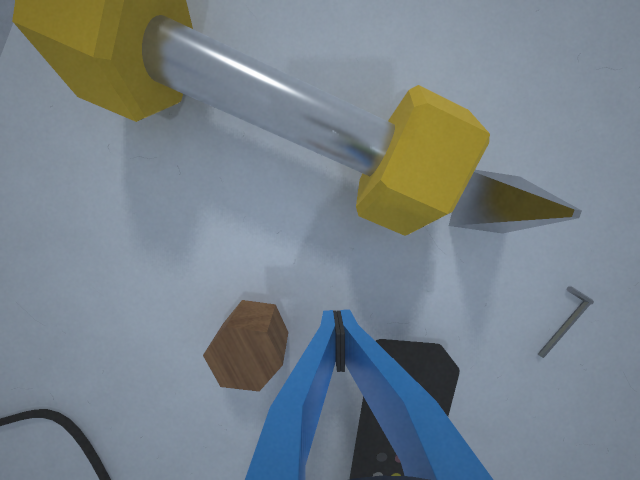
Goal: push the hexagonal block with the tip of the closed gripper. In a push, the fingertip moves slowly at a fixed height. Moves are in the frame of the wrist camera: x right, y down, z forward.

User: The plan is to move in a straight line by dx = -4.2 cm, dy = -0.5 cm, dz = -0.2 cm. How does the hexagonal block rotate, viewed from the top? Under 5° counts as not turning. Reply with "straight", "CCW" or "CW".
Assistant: CCW

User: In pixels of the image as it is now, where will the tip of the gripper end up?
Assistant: (261, 319)
